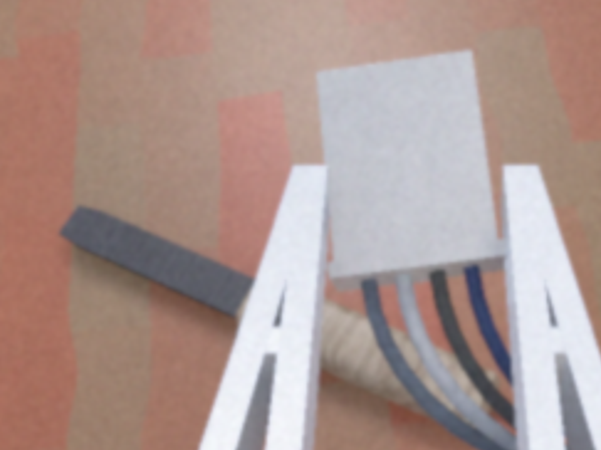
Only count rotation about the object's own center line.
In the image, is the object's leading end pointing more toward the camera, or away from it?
away
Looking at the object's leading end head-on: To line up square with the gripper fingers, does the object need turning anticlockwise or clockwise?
anticlockwise
